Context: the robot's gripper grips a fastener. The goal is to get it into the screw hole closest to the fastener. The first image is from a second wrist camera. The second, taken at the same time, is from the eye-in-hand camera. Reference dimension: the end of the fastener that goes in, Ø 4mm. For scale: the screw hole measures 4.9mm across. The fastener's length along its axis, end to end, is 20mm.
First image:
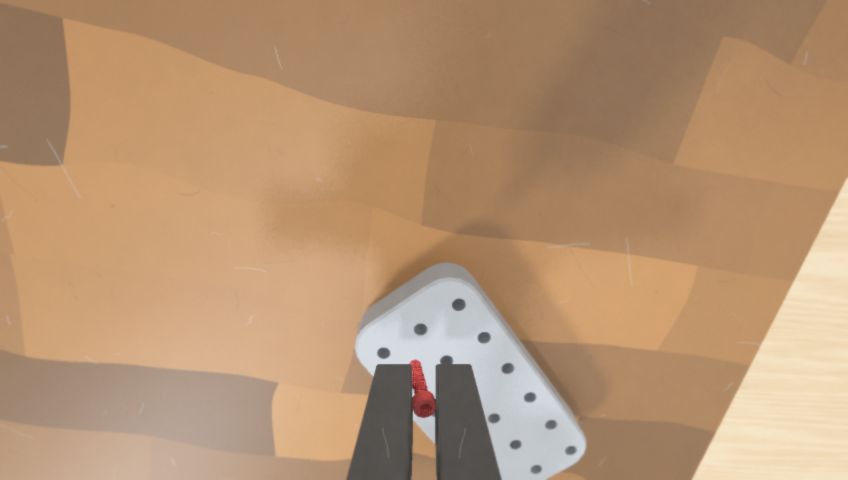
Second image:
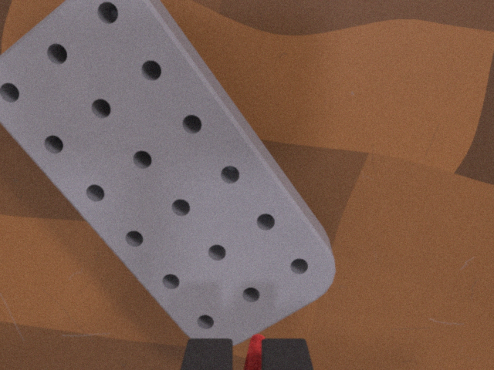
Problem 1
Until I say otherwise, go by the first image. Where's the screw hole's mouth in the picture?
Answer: [420, 329]
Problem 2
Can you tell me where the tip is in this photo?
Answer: [414, 364]
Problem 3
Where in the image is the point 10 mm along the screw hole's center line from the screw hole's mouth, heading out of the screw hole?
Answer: [421, 345]
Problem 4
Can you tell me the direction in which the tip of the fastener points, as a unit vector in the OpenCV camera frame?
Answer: [-0.16, -0.28, 0.95]
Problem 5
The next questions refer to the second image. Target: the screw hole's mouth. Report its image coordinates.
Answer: [251, 294]
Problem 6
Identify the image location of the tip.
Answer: [258, 340]
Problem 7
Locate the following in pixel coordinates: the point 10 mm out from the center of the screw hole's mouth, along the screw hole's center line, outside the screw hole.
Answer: [250, 315]
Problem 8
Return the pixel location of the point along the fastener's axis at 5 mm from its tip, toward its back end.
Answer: [255, 354]
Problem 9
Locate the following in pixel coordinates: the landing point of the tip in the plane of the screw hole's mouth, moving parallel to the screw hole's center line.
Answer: [259, 295]
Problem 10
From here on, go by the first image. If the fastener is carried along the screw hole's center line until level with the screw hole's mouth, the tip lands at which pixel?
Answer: [414, 329]
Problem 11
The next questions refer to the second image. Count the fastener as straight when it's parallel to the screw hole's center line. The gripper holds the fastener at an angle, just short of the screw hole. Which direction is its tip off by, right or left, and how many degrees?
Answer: Right, 7 degrees
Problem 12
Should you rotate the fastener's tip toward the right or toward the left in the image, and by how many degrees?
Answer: Toward the left, 7°
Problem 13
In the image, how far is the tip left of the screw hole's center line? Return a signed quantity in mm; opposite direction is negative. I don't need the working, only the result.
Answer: -2.3
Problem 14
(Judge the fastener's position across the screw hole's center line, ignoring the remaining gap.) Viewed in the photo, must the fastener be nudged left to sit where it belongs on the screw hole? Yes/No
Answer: Yes
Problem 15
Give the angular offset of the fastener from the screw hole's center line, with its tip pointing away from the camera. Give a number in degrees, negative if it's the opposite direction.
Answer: -2
